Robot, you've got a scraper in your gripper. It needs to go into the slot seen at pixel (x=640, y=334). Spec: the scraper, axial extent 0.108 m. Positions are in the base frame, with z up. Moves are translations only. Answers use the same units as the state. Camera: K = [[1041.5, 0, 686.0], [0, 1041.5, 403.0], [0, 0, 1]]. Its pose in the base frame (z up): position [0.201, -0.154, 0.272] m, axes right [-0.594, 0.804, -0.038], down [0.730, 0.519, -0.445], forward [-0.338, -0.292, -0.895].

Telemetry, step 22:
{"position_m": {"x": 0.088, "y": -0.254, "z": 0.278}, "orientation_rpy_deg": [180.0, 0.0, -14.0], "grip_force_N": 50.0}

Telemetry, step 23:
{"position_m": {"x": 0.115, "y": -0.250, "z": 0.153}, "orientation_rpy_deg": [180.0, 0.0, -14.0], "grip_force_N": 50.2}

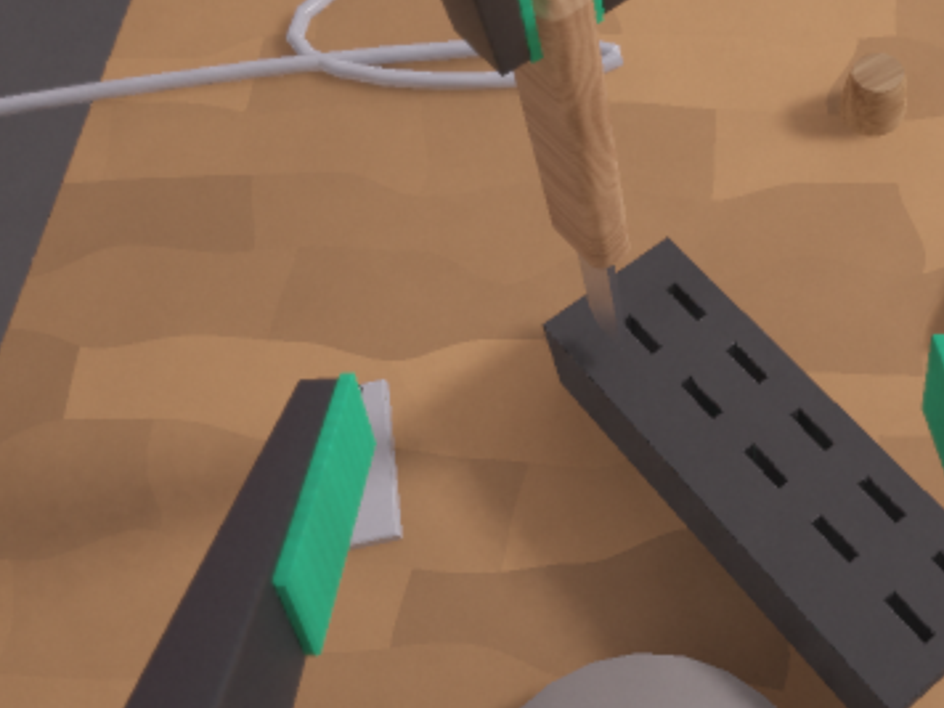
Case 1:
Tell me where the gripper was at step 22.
{"x": 0.088, "y": -0.254, "z": 0.278}
